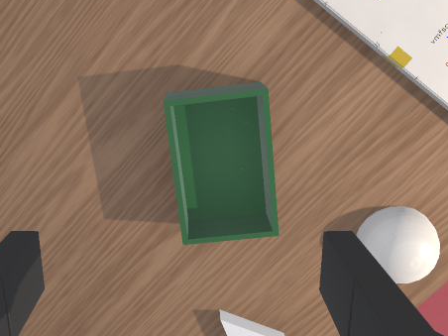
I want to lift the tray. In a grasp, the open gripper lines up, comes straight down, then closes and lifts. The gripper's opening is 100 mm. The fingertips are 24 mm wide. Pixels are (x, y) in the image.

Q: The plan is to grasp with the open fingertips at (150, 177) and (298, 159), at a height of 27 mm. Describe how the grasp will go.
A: It's held firmly, and lifts cleanly.
